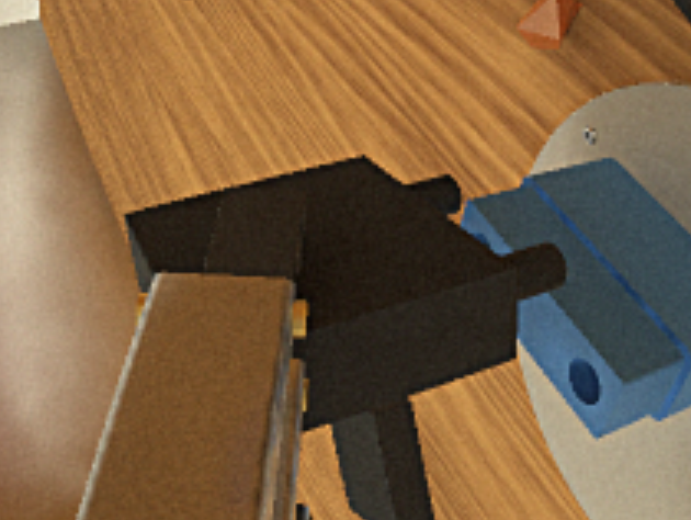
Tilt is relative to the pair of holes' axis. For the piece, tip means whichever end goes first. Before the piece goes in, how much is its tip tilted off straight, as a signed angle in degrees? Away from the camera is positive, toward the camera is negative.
-4°
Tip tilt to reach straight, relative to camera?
4° away from the camera.
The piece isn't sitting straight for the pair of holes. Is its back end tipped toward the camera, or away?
Away
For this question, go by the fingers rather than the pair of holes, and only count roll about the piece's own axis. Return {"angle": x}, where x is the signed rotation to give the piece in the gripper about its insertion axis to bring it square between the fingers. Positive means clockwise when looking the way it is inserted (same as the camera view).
{"angle": 16}
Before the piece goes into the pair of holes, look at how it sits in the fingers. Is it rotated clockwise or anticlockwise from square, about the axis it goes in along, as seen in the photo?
It's rotated anticlockwise from square.
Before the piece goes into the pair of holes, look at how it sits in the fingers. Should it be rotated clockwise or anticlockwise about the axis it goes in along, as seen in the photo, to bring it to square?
It should be rotated clockwise.
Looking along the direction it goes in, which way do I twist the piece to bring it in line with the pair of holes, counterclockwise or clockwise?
Twist it 19° clockwise.
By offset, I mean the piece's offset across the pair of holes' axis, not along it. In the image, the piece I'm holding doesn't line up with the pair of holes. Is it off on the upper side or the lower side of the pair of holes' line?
upper
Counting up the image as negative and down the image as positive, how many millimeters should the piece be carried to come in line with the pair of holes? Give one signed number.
+19 mm
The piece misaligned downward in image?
No
